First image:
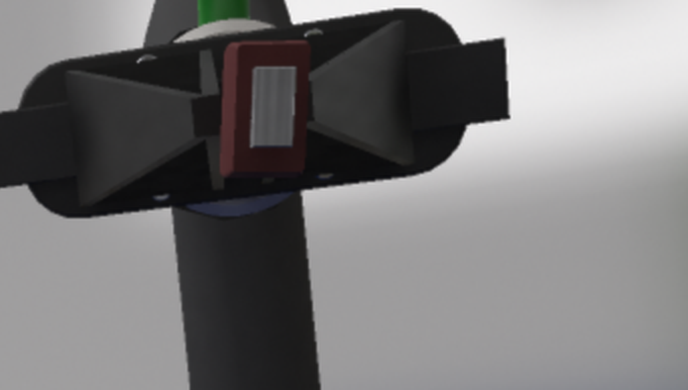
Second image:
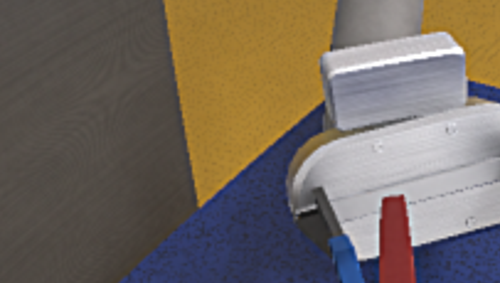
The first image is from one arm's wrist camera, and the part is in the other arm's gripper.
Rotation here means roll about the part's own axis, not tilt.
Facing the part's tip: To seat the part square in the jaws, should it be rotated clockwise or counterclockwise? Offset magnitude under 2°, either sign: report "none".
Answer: counterclockwise

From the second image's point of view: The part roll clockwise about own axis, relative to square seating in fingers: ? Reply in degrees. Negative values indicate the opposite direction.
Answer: -7.5
